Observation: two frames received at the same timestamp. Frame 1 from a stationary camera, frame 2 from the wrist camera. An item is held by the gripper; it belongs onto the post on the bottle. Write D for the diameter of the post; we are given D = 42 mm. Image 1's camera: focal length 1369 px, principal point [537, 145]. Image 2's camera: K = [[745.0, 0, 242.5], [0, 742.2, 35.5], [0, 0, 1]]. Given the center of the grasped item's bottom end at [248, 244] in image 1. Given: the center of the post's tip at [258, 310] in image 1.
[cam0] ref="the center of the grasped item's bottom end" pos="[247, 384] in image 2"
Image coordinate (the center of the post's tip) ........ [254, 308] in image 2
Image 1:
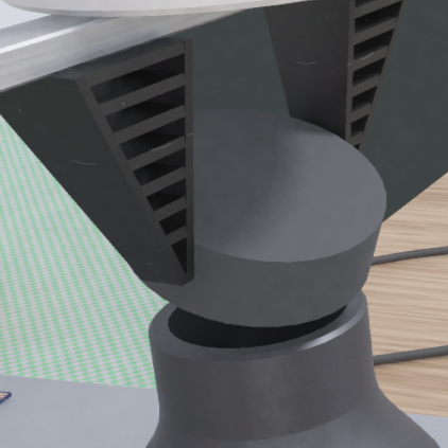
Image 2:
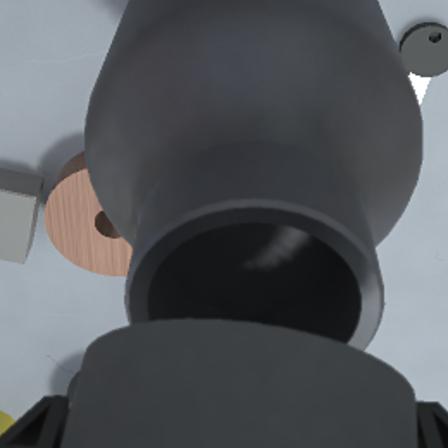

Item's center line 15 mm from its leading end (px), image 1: [260, 181]
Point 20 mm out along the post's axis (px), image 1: [246, 213]
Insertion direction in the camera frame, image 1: [0.06, 0.96, 0.29]
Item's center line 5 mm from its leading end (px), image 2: [242, 421]
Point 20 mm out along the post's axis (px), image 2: [254, 418]
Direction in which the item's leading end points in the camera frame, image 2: [0.12, -0.74, 0.67]
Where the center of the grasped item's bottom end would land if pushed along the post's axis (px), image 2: [247, 310]
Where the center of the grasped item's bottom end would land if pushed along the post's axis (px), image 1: [256, 312]
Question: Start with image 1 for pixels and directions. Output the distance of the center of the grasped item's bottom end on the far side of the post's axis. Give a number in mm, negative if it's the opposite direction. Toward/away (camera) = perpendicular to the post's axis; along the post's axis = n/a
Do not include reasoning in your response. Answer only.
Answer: -1
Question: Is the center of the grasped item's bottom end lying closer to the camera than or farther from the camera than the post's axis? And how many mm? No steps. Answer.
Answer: Closer, 1 mm
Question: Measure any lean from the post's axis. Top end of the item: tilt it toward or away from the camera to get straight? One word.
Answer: away
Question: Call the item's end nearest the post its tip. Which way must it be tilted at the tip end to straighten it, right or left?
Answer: right
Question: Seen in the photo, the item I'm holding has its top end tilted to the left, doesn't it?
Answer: No
